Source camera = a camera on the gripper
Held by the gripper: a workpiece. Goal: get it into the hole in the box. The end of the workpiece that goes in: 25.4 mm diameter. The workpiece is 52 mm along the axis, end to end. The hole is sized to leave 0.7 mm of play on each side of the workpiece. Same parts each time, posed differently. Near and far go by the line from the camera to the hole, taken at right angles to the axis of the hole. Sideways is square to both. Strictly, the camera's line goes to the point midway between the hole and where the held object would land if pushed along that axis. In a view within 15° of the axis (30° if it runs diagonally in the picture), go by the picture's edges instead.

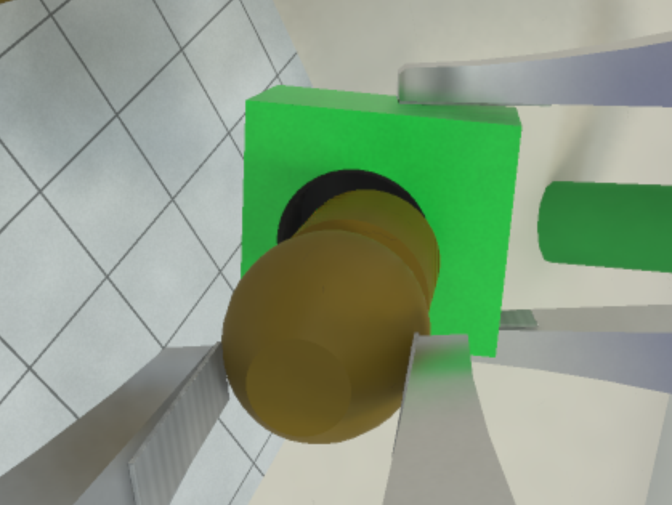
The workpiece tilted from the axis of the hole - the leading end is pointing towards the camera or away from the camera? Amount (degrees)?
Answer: 1 degree towards
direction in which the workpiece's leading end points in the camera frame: [0.09, -0.26, 0.96]

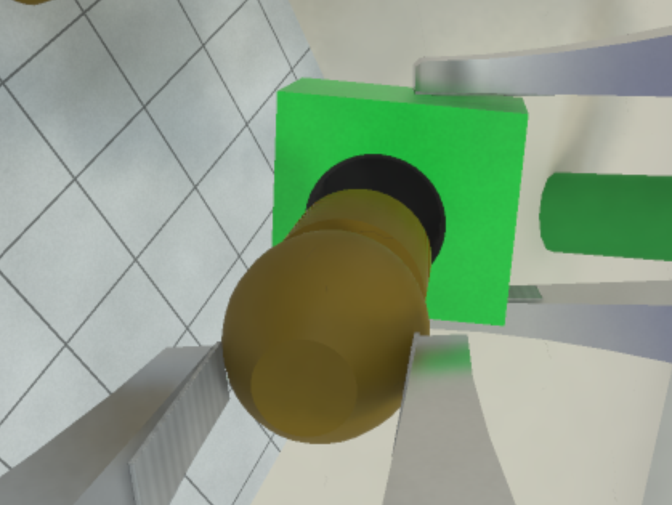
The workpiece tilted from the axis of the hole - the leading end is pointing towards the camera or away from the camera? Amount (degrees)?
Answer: 0 degrees
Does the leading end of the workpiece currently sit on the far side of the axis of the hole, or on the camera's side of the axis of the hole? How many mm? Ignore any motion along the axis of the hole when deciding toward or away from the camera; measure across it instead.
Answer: 0.0 mm
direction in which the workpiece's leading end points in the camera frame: [0.04, -0.26, 0.96]

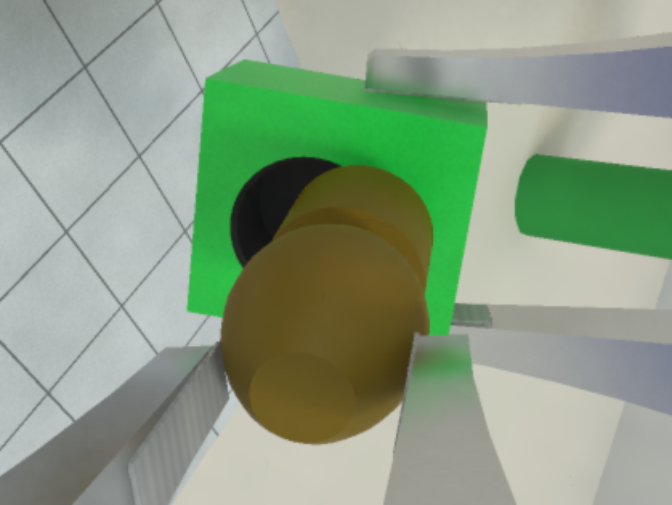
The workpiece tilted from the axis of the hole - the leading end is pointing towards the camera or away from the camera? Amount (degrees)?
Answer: 4 degrees towards
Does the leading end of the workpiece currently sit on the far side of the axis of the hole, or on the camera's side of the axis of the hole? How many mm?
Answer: 6.4 mm to the camera's side
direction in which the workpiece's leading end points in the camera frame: [0.05, -0.37, 0.93]

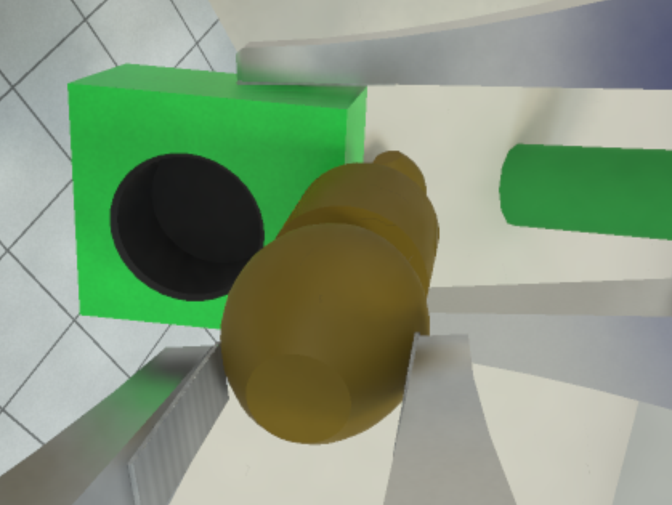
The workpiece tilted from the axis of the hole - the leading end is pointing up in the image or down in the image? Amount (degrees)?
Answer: 5 degrees up
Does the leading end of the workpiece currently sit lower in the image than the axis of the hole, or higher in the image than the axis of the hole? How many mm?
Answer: 2.2 mm higher
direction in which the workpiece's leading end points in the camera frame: [0.08, -0.39, 0.92]

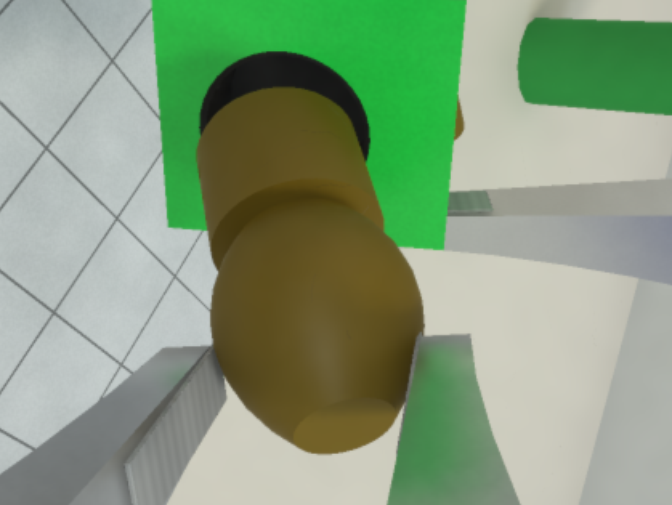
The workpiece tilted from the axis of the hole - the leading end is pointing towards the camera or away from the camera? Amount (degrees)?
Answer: 10 degrees towards
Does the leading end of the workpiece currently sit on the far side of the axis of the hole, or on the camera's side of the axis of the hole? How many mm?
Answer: 0.4 mm to the camera's side
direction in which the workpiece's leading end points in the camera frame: [-0.28, -0.72, 0.63]

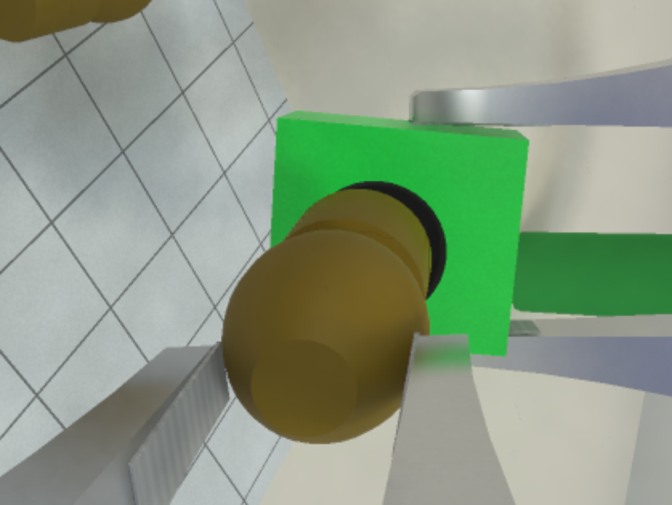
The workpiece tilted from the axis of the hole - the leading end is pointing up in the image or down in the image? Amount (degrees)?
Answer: 5 degrees up
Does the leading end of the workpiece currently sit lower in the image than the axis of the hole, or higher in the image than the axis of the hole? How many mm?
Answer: 3.3 mm higher
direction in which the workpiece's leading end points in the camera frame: [0.04, -0.26, 0.96]

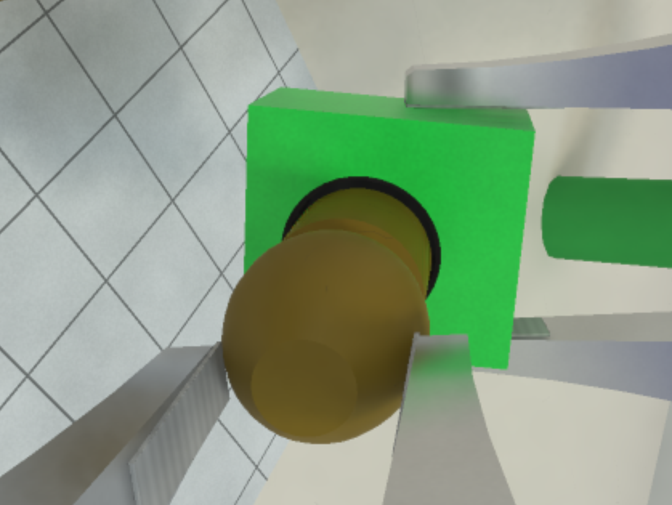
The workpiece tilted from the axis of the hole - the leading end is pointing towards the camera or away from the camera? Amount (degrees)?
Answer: 0 degrees
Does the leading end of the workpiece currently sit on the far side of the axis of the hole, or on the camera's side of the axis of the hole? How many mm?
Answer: 0.1 mm to the far side
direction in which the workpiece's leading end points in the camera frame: [0.04, -0.27, 0.96]

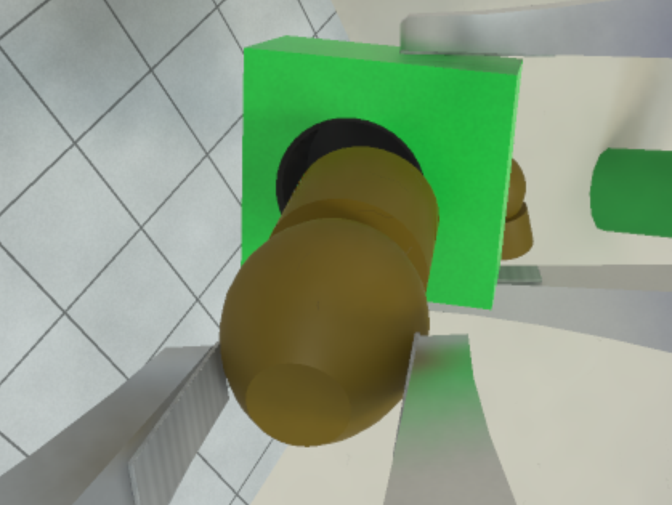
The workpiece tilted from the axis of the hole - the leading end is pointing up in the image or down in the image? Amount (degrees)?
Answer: 11 degrees up
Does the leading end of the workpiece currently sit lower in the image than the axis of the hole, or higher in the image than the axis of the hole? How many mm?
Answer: 0.1 mm lower
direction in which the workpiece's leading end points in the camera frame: [0.09, -0.46, 0.88]
